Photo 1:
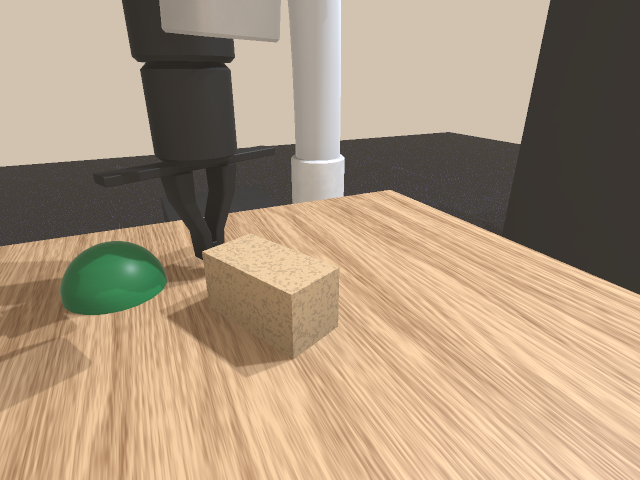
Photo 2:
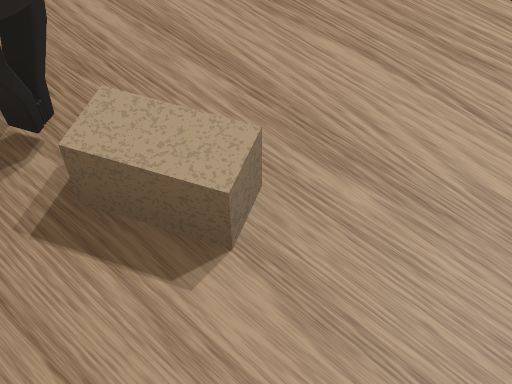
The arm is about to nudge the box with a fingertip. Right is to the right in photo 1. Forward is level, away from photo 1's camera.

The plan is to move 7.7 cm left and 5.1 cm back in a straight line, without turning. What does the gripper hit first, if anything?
The dome
